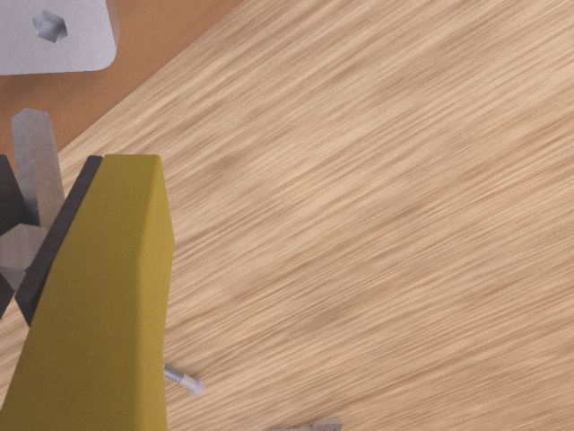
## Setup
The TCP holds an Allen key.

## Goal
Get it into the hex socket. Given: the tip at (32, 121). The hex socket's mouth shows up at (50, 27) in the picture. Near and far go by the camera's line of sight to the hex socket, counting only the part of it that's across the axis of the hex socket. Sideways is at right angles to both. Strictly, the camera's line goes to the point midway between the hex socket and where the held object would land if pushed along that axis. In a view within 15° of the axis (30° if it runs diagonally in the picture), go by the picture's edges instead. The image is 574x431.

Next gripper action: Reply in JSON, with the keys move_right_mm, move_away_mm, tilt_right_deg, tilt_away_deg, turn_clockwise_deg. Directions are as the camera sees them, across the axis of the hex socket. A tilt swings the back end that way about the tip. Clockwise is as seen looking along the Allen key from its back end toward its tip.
{"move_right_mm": -3.2, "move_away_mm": -2.7, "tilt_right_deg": -15, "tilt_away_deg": 0, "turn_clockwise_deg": 0}
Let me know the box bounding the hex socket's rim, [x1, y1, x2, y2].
[32, 11, 67, 42]
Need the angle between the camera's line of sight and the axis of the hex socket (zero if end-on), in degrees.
27.9°
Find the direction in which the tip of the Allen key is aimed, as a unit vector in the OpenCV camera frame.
[-0.37, -0.75, 0.54]
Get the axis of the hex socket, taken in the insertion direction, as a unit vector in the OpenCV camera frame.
[-0.15, -0.70, 0.70]
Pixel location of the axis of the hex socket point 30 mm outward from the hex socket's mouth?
(23, 92)
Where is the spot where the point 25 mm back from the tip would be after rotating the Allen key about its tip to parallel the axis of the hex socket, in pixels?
(1, 207)
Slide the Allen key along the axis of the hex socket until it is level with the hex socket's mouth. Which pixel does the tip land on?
(60, 42)
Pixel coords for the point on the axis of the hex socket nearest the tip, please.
(18, 104)
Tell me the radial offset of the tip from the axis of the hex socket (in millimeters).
4.2 mm
